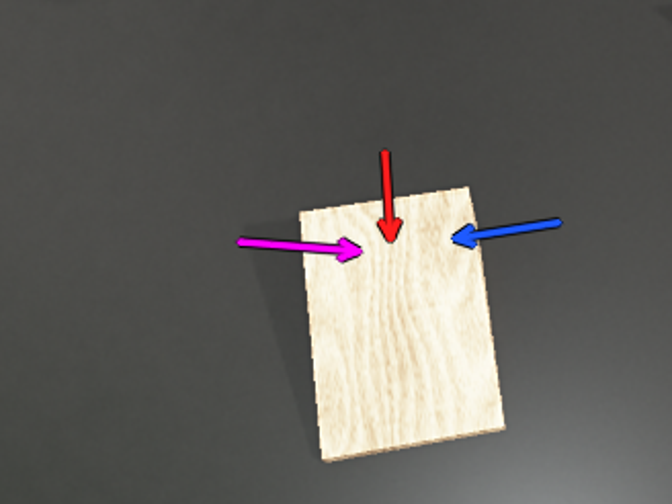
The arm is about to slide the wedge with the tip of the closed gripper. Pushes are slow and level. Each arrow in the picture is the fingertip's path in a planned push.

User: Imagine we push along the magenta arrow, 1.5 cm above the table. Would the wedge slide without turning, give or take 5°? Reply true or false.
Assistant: false
